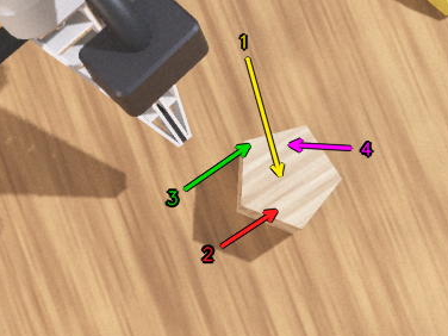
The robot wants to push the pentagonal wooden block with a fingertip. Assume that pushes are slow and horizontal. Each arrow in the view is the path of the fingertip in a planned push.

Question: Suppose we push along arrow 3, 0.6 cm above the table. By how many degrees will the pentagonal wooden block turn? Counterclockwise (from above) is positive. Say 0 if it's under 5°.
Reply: -18
